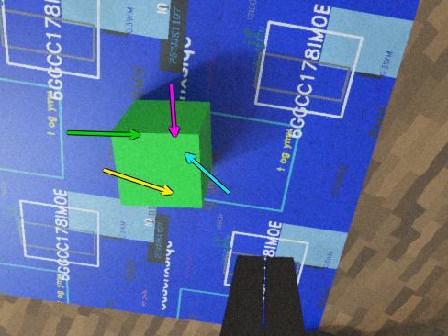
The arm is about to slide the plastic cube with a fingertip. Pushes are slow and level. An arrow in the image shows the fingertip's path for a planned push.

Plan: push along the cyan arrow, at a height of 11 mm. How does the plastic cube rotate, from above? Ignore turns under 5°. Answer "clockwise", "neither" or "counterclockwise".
neither
